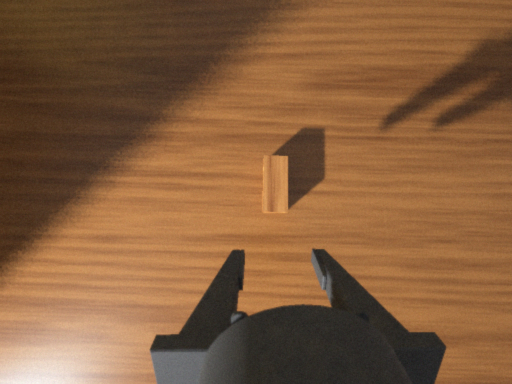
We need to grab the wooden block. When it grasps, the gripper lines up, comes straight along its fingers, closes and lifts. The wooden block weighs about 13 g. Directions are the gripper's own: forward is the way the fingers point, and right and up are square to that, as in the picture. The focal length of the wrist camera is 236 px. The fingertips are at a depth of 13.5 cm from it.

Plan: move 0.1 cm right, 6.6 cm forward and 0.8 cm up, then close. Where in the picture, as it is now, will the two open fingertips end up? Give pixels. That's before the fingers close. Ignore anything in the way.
(249, 201) and (295, 200)

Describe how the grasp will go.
It's held firmly, and lifts cleanly.

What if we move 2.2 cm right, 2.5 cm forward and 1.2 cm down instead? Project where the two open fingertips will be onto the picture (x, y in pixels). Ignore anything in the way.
(278, 249) and (333, 249)

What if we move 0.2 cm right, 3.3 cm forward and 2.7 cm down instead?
(250, 260) and (301, 259)

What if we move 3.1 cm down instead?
(246, 298) and (308, 297)

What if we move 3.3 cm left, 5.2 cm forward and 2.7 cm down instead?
(208, 247) and (254, 246)

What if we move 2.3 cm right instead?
(285, 254) and (352, 254)

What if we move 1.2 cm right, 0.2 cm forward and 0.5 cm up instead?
(265, 245) and (331, 245)

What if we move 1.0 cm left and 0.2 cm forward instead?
(228, 253) and (293, 252)

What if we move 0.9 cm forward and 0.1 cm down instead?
(245, 247) and (308, 247)
